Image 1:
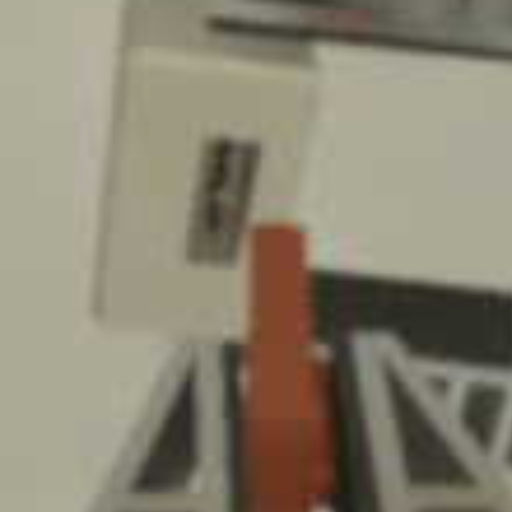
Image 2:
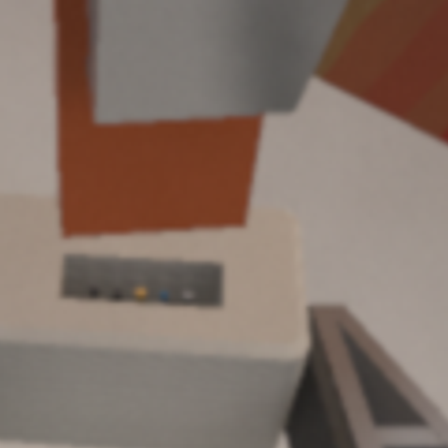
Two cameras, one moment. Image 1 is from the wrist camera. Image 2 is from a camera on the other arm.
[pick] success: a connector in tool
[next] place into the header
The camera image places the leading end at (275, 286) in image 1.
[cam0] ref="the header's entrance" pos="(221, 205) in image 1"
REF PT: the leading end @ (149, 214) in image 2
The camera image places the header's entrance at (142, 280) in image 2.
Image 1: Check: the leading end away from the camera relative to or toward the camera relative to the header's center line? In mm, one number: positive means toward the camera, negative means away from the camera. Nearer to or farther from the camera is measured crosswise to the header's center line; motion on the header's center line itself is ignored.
-1
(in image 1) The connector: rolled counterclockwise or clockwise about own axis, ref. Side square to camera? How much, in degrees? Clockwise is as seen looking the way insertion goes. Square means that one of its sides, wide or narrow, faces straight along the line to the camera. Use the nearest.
clockwise, 3°
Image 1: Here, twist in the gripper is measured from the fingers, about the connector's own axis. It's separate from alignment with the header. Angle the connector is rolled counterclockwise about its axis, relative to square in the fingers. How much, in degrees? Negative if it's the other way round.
0
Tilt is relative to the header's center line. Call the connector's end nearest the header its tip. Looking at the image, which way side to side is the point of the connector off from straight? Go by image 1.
Right
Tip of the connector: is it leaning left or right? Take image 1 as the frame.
Right.
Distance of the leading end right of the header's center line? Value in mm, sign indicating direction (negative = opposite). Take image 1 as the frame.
+4
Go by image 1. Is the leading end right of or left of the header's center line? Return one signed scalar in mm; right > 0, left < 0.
+4
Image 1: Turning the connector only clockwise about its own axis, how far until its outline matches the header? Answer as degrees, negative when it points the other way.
+9
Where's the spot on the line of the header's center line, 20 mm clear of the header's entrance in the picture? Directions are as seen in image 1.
(229, 346)
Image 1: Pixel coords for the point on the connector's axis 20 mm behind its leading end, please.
(278, 456)
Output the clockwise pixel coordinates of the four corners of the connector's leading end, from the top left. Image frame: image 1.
(249, 222), (305, 222), (298, 346), (247, 345)
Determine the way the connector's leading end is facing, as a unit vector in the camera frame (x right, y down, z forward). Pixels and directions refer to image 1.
[0.04, -0.69, 0.72]
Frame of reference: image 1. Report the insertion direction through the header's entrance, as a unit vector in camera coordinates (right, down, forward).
[-0.01, -0.68, 0.73]
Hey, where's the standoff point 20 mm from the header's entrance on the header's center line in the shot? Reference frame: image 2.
(159, 79)
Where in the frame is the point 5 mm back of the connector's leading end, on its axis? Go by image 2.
(153, 158)
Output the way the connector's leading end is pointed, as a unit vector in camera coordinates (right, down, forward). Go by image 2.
[0.04, 0.65, 0.76]
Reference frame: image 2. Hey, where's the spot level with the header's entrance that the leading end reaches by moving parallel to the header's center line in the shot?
(140, 318)
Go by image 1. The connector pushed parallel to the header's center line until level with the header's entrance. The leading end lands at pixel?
(267, 210)
